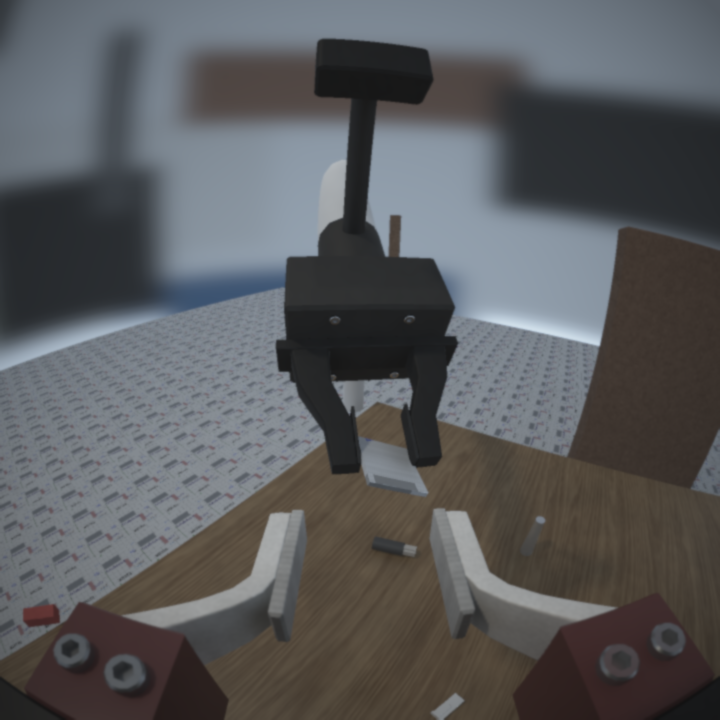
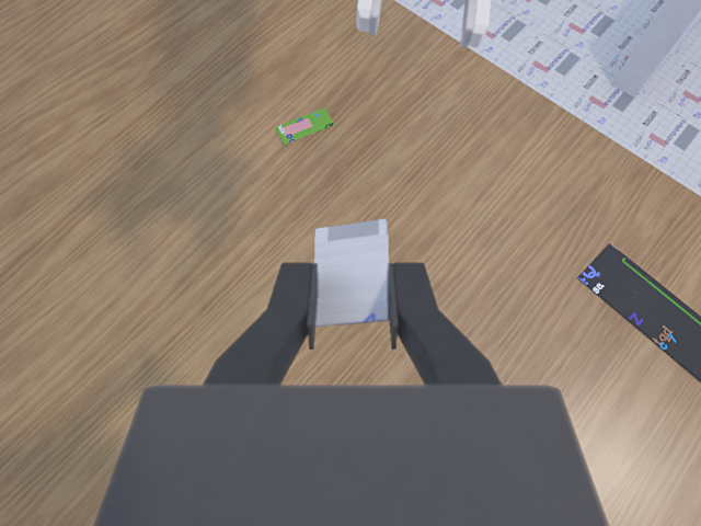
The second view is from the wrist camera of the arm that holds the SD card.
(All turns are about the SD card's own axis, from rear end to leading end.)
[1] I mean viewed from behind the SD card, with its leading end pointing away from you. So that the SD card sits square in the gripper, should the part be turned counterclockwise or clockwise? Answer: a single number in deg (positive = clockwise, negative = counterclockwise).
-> 21
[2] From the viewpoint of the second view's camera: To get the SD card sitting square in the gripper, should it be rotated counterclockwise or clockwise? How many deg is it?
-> Clockwise, 21°
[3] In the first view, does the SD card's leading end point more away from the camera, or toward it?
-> Toward
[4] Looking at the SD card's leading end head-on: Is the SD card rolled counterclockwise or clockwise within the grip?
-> Clockwise
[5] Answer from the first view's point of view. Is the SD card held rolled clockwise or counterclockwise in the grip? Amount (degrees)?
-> Clockwise, 21°
